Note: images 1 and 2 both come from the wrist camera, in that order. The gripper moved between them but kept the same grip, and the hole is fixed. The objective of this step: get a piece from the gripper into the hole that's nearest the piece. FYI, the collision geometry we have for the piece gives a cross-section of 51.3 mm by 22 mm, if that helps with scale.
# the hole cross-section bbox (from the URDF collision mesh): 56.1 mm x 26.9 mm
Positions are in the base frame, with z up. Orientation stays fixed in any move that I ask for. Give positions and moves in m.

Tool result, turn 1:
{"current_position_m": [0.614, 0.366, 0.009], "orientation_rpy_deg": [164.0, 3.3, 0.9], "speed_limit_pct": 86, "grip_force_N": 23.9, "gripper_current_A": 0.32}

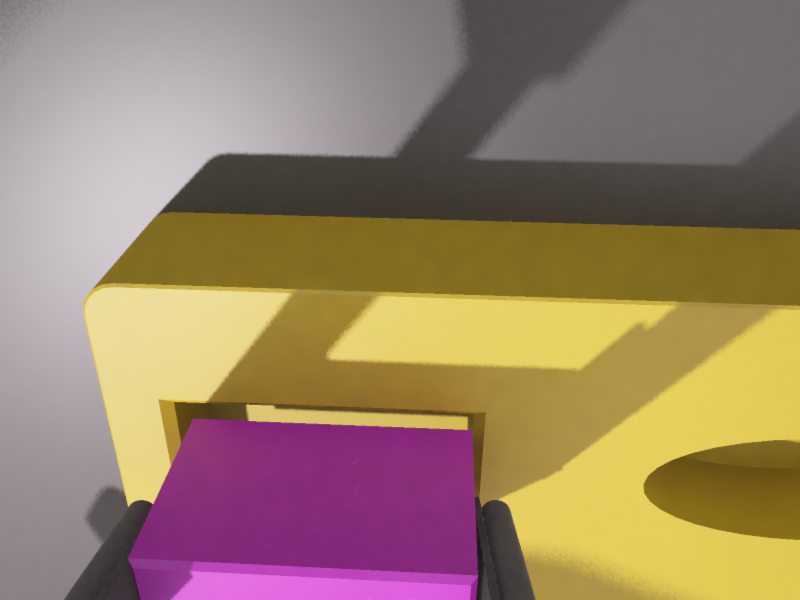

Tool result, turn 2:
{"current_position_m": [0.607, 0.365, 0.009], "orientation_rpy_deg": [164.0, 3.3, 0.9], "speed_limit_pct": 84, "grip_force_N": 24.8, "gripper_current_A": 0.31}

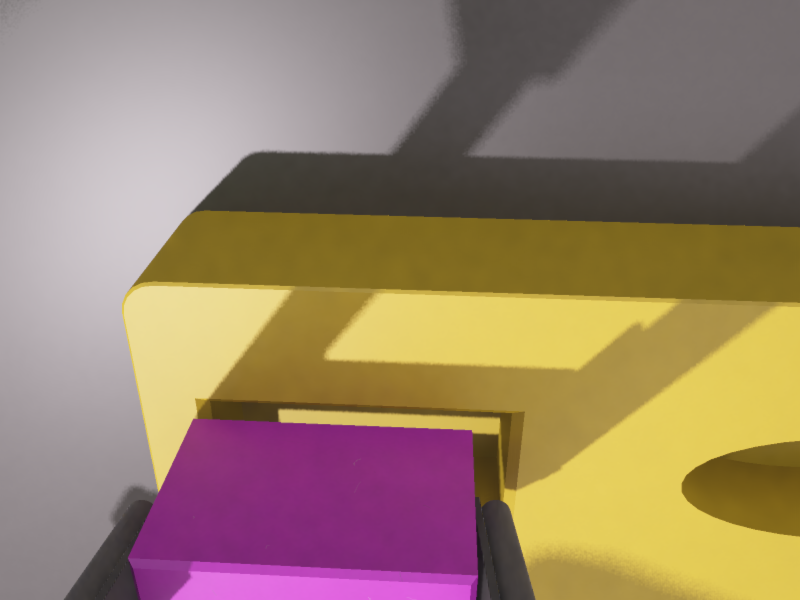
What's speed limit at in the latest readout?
84%
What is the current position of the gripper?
[0.607, 0.365, 0.009]
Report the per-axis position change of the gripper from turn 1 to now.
[-0.007, -0.001, 0.000]
